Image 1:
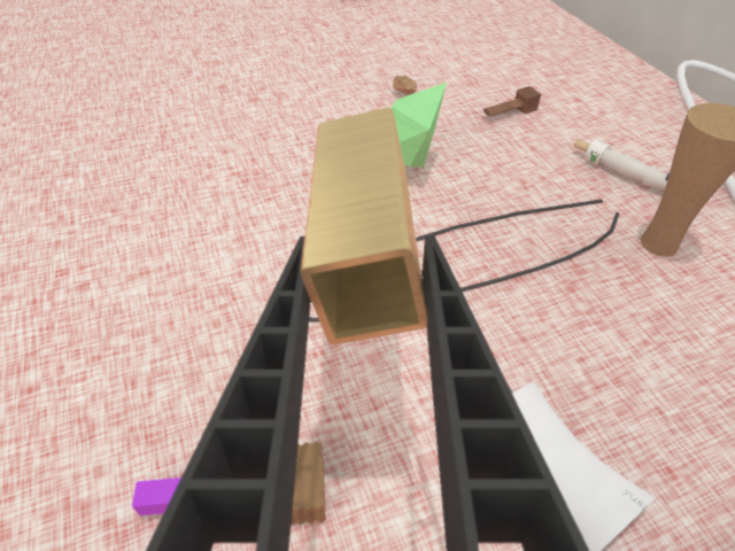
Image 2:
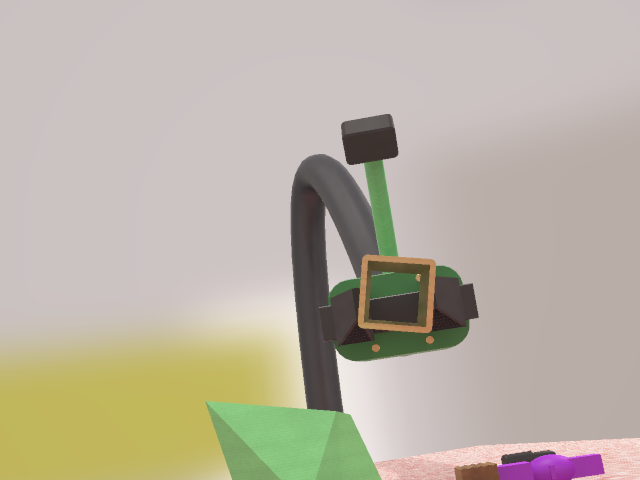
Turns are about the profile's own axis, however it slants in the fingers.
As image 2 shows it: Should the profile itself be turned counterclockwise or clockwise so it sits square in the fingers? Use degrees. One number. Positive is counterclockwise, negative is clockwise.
+13

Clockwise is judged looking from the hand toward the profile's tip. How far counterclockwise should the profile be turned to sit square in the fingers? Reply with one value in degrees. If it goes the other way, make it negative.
-13

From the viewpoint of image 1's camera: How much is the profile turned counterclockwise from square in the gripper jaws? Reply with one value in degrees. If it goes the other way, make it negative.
+13
